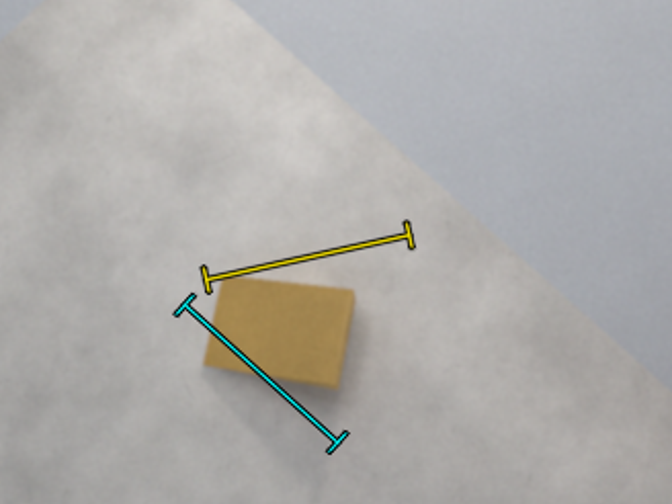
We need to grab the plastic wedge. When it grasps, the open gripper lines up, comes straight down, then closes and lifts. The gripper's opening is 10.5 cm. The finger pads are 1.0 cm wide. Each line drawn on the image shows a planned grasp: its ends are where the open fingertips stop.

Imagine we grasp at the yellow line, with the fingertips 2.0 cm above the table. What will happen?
The fingers miss it, and close on air.
